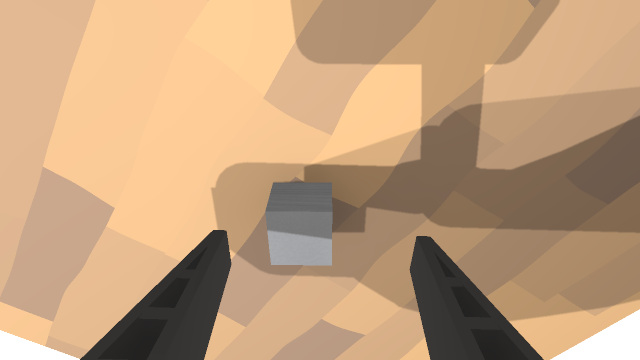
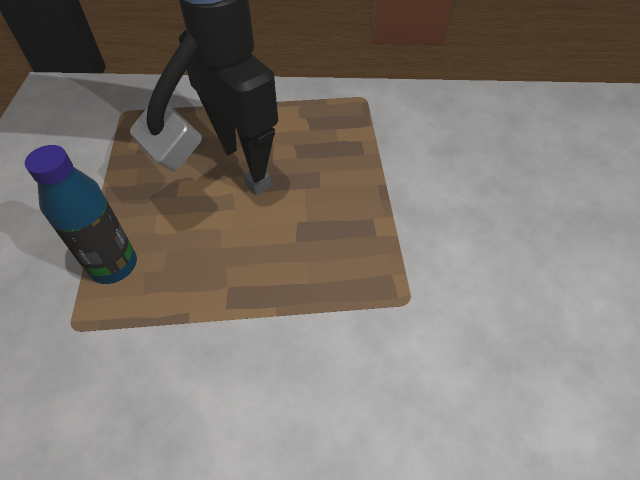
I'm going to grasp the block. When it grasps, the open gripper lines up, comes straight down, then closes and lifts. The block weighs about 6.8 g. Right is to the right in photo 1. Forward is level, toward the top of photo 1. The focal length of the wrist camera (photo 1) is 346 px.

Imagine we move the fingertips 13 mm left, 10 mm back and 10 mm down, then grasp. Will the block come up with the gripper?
No
